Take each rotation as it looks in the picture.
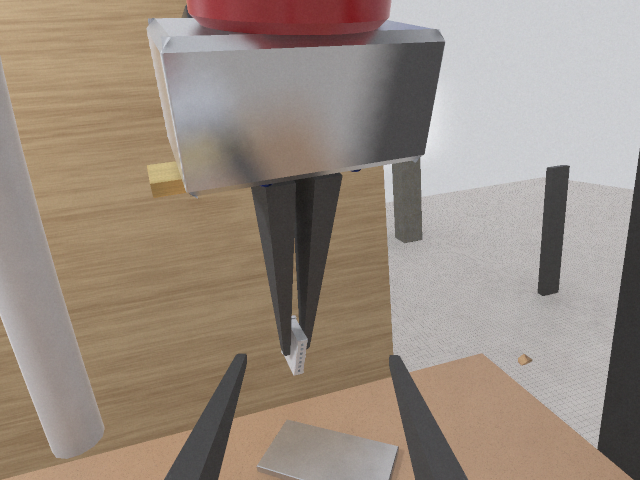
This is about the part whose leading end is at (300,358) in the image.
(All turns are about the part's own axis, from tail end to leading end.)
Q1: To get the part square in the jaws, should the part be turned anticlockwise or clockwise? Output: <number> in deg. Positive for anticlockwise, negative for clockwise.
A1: 8

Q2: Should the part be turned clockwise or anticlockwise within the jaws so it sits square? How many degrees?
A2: anticlockwise, 8 deg

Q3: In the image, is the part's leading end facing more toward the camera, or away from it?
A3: toward
